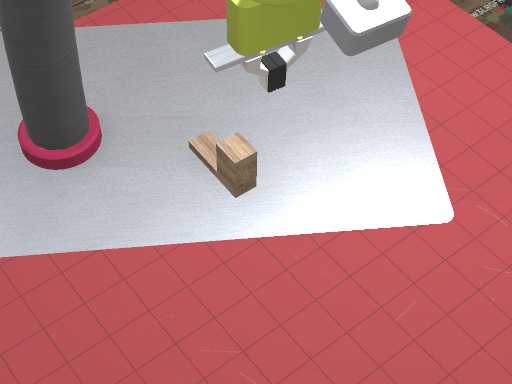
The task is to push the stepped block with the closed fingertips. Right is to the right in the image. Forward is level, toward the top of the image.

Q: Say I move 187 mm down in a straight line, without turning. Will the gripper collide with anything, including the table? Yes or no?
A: No
